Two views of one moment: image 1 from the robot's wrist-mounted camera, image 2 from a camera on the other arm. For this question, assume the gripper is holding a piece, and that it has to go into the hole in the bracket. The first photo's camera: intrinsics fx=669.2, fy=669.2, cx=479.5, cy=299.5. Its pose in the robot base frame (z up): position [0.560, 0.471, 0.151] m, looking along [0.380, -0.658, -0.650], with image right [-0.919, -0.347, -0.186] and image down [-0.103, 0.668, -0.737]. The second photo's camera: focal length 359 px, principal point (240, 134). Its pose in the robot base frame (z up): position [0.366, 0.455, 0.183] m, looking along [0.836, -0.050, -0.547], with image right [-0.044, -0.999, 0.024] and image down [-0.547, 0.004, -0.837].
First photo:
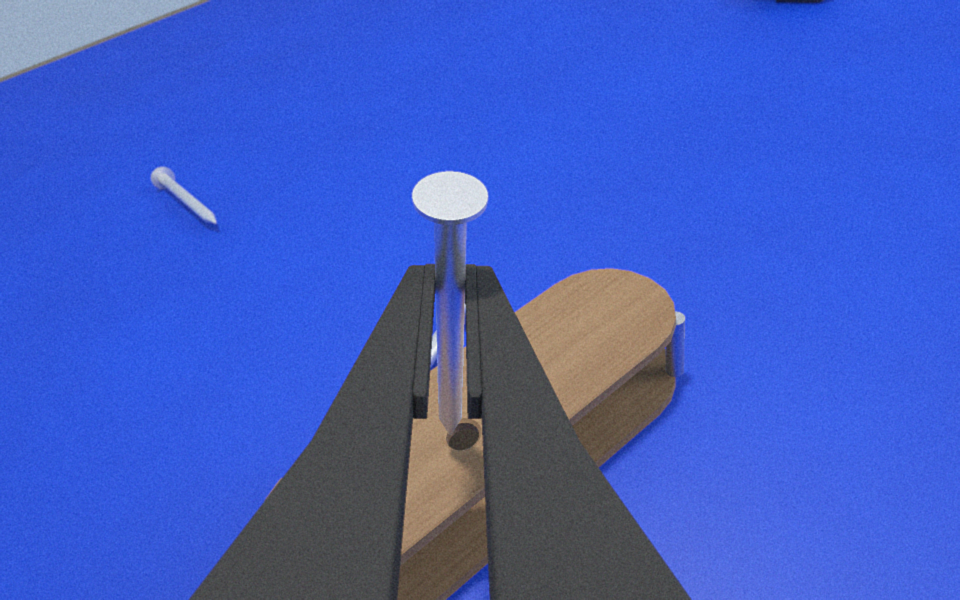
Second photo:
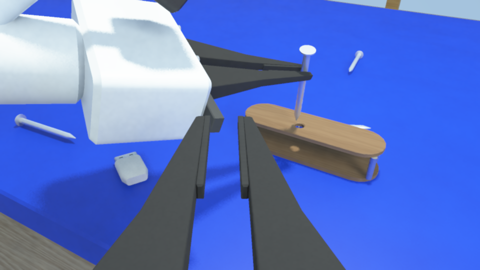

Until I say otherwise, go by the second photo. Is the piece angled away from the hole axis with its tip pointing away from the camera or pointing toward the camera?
away

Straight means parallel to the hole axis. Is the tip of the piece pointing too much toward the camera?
No

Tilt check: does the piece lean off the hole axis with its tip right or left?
left

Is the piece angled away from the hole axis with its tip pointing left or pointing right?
left

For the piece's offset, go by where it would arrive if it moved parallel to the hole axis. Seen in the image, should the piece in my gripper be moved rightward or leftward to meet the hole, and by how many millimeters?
Rightward, 3.2 mm

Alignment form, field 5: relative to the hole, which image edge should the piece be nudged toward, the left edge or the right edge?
Right edge
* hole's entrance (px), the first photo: (461, 434)
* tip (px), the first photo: (450, 433)
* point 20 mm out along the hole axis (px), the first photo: (442, 377)
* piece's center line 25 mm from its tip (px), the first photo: (450, 368)
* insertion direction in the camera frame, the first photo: [0.19, 0.74, 0.65]
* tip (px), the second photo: (296, 120)
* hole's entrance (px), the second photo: (299, 125)
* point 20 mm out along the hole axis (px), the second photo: (302, 104)
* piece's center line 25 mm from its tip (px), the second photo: (299, 97)
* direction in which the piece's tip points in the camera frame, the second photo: [0.00, 0.68, 0.74]
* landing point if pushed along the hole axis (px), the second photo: (295, 124)
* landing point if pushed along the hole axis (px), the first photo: (454, 444)
